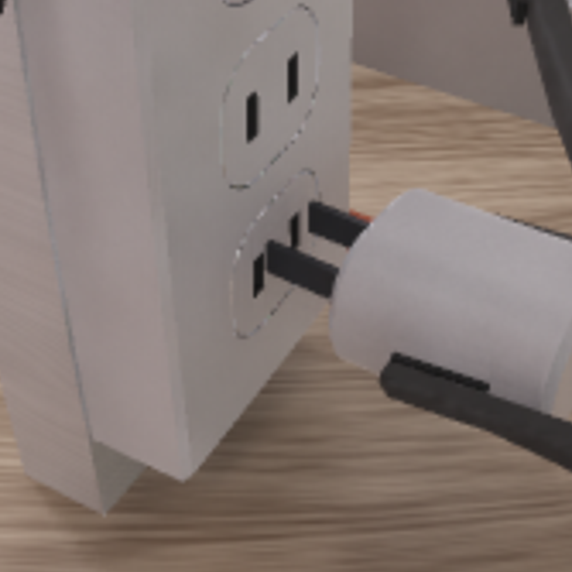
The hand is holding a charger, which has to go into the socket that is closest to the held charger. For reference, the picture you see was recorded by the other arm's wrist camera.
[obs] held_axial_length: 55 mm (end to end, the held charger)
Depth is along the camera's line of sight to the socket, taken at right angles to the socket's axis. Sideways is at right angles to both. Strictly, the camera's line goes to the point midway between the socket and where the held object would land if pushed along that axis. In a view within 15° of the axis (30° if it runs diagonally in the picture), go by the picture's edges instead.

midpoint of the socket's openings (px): (277, 253)
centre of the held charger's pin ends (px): (288, 234)
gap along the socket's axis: 0.15 cm
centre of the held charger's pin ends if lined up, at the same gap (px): (284, 256)
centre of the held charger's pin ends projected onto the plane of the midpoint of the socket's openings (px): (280, 232)
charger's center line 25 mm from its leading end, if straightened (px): (423, 279)

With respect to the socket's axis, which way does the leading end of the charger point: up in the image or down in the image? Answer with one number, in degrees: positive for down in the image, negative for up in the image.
-4

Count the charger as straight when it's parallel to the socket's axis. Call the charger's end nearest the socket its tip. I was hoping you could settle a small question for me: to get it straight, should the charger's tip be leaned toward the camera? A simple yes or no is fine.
Yes

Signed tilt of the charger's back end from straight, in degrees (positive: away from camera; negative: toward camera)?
-4°

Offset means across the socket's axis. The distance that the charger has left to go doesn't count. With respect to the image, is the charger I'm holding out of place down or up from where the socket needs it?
up

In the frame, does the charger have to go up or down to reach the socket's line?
It has to go down in the frame.
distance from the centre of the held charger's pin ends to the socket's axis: 0.41 cm
